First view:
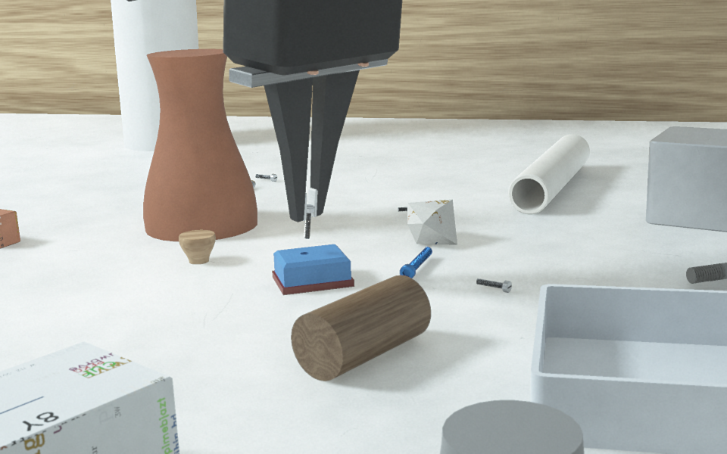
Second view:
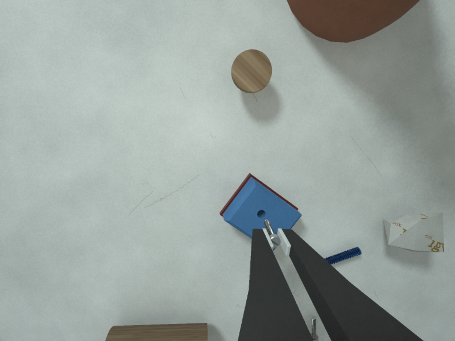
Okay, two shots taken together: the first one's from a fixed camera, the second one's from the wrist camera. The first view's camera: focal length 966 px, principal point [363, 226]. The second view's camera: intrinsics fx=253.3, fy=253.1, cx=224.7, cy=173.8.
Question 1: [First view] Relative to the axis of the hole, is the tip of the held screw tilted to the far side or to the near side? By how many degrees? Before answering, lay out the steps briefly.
If it were straight, the held screw would be seen about 74° from end-on
It's seen about 65° from end-on
Its tail end leans 74 - 65 = 9° to the near side, so its tip points to the far side
So: 9° to the far side
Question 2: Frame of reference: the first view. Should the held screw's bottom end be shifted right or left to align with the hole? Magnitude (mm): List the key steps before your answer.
Tip at [306, 238], hole at [304, 253]
Gap along the axis ≈ 8.0 mm
Pushed straight in, it lands at [307, 253]
Its miss has a component of 3.1 px right
Scale that way ≈ 2.02 px/mm
Offset = 3.1 / 2.02 = 1.5 mm
So: 1.5 mm left
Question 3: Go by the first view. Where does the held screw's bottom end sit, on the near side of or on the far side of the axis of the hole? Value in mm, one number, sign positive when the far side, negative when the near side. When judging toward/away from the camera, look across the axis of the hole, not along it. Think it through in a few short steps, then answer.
The first view: tip at [306, 238], hole at [304, 253]
The second view: tip at [266, 221], hole at [261, 214]
Let g be the gap along the axis, d the offset away from the first view's camera, and s the offset to the right in the first view
s ≈ 1.5 mm
In the first view it looks 7.5 mm out along the axis: 0.96 g + 0.3 d = 7.5
In the second view it looks -0.1 mm across the axis (right is positive): 0.99 d + 0.15 s = -0.1
Solving: g = 7.9 mm, d = -0.3 mm
So: -0.3
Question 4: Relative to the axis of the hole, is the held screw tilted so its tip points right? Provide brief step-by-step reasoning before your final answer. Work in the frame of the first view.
Tip at [306, 238]
10 mm back along its center line: [308, 219]
If it were straight, that would be at [305, 218]
The difference has a component of 2.1 px right
At about 2.04 px/mm, that's 2.1 / 2.04 = 1.0 mm
Its tail end leans asin(1.0 / 10) = 6° that way, so its tip points left
So: No
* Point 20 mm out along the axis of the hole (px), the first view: [302, 214]
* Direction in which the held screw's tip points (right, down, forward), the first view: [-0.08, 0.91, 0.40]
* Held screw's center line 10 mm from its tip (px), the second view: [270, 233]
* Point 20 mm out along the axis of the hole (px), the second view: [271, 229]
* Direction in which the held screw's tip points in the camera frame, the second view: [-0.05, -0.36, 0.93]
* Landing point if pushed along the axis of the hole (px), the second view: [262, 216]
